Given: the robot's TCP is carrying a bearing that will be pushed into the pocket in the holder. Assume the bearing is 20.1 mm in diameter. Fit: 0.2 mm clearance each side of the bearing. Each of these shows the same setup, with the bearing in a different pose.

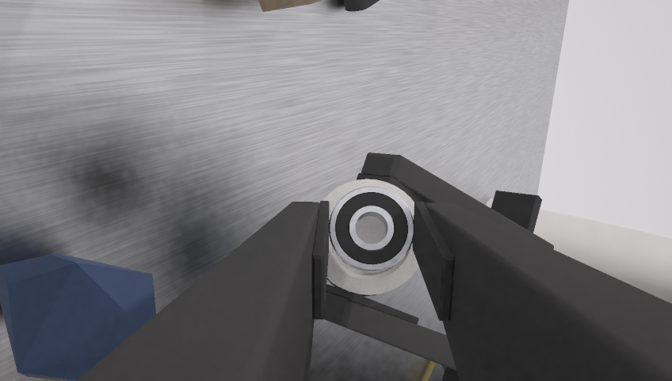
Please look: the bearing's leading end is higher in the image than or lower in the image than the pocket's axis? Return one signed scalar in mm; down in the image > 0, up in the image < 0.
0.0
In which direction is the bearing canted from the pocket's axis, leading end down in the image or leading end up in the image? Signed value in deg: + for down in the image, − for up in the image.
0
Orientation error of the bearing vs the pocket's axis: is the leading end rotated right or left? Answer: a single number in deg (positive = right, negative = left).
0
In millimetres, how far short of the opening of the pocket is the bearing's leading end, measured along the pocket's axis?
Can't tell exactly from nearly end-on: roughly 0 to 13 mm. A side view would help.

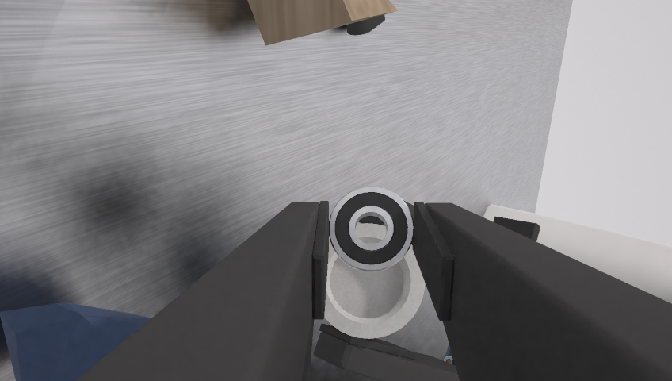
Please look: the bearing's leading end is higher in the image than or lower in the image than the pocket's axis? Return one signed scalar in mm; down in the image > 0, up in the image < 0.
-11.4
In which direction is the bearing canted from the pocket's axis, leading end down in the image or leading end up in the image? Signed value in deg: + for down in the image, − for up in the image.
0
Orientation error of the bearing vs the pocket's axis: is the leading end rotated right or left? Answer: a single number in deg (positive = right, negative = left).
2
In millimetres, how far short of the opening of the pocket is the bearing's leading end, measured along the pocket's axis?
Can't tell exactly from nearly end-on: roughly 3 to 18 mm. A side view would help.

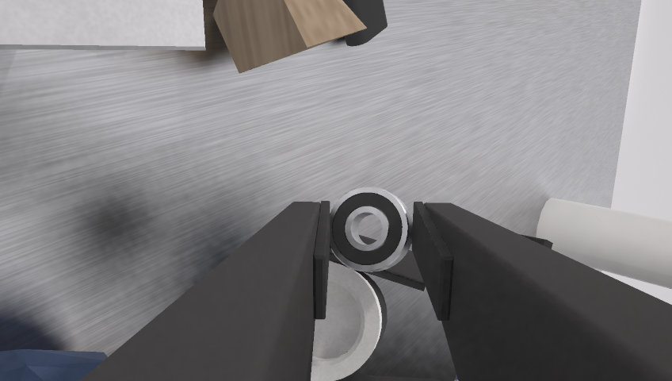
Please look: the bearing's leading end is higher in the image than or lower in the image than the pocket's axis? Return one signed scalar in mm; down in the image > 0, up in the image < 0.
-22.2
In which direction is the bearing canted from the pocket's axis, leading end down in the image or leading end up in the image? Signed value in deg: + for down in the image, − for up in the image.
-2
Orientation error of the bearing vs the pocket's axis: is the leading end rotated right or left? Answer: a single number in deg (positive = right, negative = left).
9
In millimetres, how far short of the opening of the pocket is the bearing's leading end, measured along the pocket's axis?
Can't tell exactly from nearly end-on: roughly 0 to 13 mm. A side view would help.

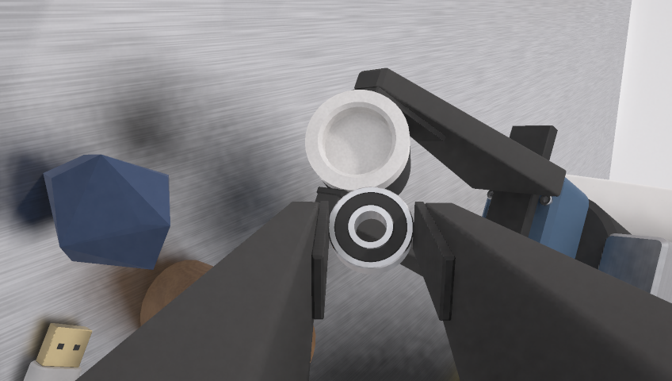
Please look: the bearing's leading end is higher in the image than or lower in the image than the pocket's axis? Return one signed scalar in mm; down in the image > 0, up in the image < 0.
29.7
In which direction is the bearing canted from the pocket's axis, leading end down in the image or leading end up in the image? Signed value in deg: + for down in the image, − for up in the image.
8
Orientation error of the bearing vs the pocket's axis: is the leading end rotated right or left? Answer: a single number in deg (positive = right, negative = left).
-3
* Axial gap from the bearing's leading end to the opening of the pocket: 15.7 mm

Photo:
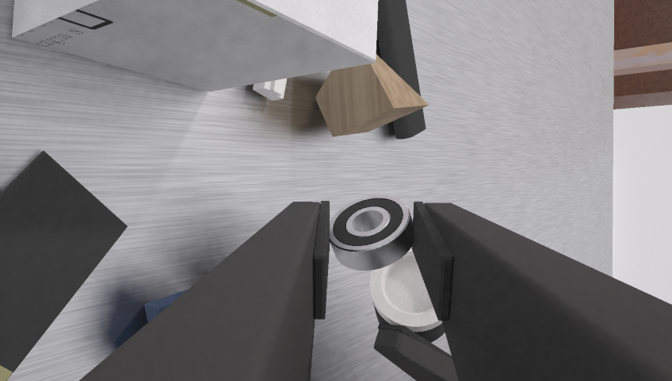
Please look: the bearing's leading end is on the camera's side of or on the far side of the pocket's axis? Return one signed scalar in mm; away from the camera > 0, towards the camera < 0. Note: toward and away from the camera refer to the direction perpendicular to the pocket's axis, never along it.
-7.8
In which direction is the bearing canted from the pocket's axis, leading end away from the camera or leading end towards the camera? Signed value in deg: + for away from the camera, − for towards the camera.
-26
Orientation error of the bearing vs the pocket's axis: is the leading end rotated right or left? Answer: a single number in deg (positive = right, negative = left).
10
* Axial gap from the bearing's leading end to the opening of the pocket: 56.5 mm

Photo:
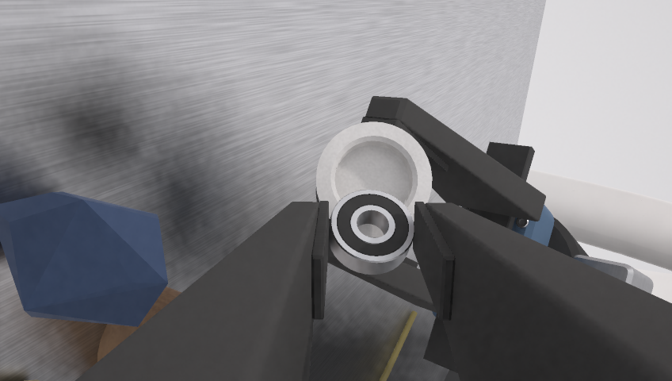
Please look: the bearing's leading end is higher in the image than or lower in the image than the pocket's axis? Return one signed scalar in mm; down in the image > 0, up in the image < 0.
15.5
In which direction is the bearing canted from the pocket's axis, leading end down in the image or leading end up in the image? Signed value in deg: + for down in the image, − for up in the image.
27
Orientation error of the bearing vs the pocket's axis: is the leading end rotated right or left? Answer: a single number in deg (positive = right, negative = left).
-4
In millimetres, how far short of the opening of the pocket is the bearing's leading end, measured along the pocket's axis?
Can't tell exactly from nearly end-on: roughly 0 to 12 mm. A side view would help.
